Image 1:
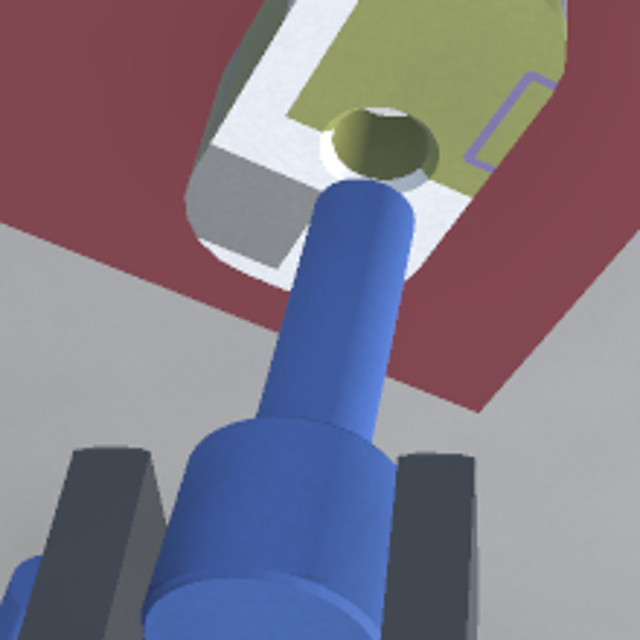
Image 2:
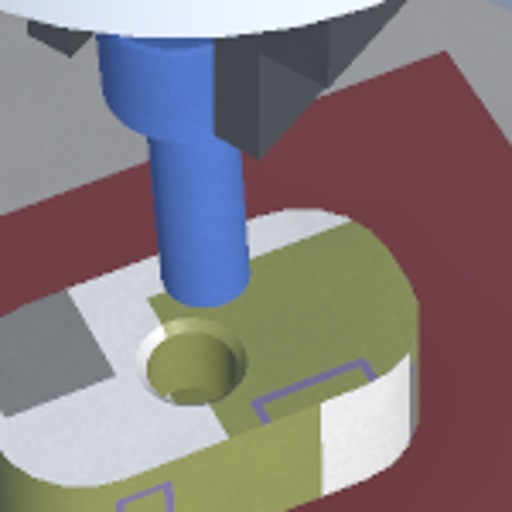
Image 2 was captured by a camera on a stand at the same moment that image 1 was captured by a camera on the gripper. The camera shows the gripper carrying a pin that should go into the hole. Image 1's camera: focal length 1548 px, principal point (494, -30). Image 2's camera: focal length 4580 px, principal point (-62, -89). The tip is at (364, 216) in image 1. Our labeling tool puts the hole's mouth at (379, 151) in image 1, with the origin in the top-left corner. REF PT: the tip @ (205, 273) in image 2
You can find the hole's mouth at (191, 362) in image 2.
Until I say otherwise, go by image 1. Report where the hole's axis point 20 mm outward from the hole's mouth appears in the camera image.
(354, 300)
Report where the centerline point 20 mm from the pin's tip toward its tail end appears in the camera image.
(324, 384)
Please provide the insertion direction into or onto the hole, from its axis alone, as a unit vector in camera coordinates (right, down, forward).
[0.05, -0.58, 0.81]
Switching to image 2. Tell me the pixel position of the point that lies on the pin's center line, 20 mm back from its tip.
(194, 148)
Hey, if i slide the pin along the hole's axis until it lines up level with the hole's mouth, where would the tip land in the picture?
(208, 344)
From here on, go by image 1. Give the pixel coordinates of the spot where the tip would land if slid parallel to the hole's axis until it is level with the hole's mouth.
(379, 129)
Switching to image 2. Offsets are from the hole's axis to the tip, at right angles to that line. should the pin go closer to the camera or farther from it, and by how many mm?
closer to the camera, 2 mm
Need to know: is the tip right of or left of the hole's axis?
Right
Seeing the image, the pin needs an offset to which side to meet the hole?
The left
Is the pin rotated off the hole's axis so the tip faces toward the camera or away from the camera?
Toward
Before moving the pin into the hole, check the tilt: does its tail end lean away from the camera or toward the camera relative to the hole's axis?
Away
